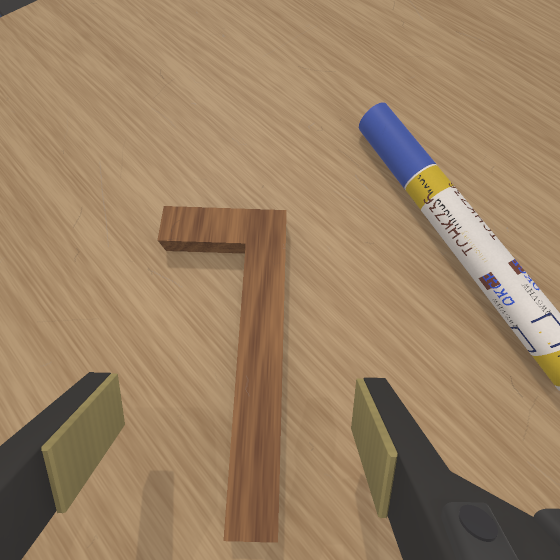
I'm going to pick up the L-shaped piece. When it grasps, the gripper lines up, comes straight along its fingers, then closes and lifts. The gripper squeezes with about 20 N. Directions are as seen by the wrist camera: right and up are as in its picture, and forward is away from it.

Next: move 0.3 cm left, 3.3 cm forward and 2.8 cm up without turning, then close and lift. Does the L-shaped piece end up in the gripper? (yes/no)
yes

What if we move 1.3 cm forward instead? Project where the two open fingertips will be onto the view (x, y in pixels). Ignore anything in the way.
(143, 382) and (343, 386)
